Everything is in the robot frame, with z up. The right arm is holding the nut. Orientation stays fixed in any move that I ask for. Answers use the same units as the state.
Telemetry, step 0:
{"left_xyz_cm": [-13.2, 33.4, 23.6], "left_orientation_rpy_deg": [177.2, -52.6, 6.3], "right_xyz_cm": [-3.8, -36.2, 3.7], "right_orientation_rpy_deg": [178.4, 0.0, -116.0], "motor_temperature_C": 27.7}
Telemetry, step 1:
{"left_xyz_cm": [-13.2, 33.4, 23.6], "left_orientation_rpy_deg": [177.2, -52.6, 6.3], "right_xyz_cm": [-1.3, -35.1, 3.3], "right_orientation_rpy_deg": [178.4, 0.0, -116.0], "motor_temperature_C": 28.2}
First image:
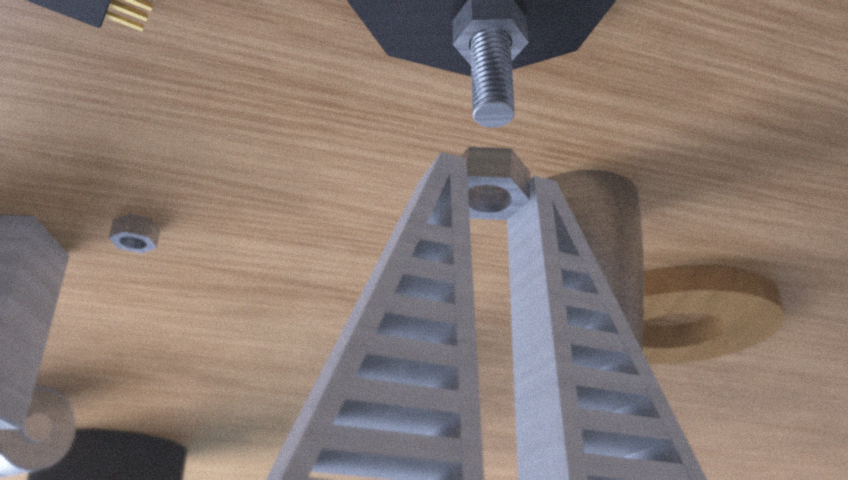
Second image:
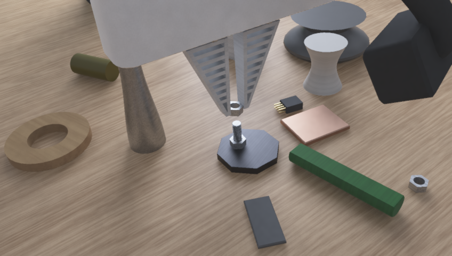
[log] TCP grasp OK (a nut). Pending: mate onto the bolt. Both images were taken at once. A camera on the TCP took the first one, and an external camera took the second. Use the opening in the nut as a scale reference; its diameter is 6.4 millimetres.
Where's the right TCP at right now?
[-1.3, -35.1, 3.3]
